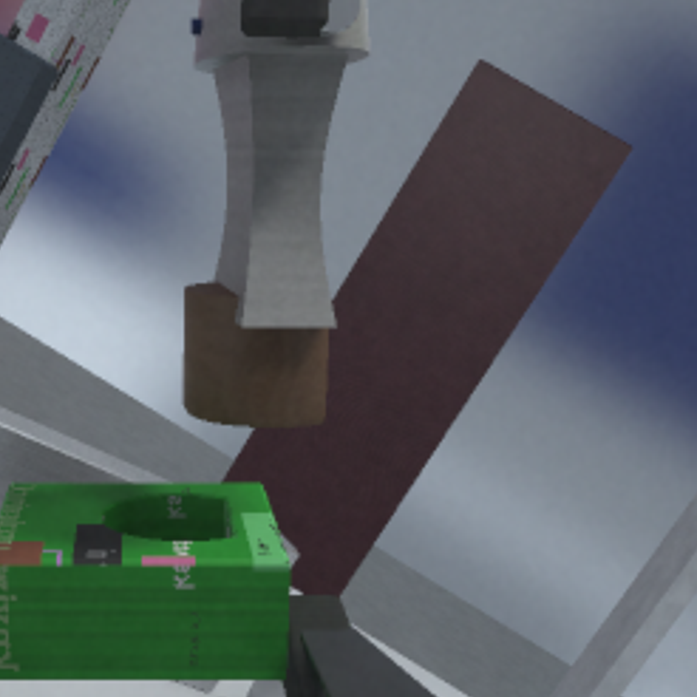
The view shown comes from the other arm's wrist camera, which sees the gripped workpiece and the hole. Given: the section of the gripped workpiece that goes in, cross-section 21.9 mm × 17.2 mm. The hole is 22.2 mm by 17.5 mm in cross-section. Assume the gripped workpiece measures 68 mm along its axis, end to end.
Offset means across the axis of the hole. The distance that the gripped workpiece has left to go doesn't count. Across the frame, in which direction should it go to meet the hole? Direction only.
left
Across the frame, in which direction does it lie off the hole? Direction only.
right
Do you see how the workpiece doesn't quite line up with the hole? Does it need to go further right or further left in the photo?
It needs to go further left.
